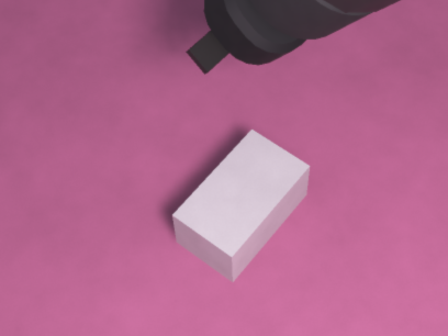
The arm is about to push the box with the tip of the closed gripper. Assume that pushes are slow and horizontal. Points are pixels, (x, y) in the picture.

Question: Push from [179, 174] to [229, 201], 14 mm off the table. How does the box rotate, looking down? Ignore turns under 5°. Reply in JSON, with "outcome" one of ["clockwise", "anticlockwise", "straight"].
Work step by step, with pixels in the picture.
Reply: In the picture, it goes mostly right.
The center of mass is at [242, 204].
The push's line passes through the center of mass.
Pushing right, through the center of mass, slides it with almost no turn.
Answer: {"outcome": "straight"}
